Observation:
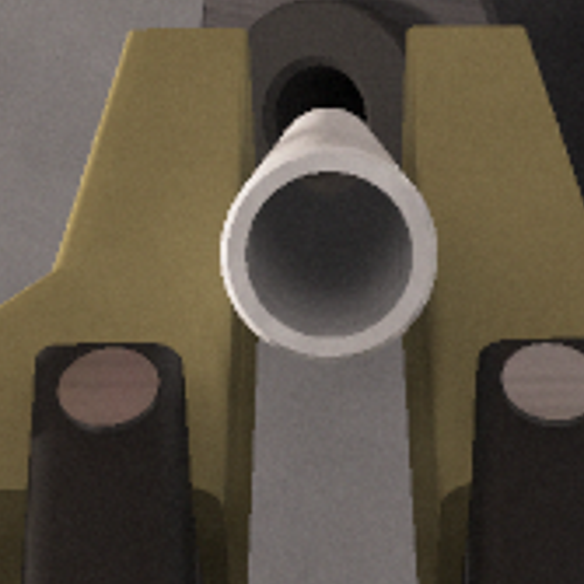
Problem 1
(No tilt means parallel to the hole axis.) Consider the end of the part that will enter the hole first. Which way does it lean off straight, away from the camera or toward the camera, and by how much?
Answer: Away from the camera, 28°
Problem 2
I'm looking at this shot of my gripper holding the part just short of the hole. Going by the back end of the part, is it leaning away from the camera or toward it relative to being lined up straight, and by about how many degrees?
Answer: Toward the camera, 28°
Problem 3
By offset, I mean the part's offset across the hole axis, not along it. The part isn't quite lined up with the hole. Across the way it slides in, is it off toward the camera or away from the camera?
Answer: toward
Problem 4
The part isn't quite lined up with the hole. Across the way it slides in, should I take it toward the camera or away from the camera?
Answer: away
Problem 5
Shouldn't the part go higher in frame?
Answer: Yes
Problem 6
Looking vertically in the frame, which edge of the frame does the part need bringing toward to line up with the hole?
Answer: The top edge
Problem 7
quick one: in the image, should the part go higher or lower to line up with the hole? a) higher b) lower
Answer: a
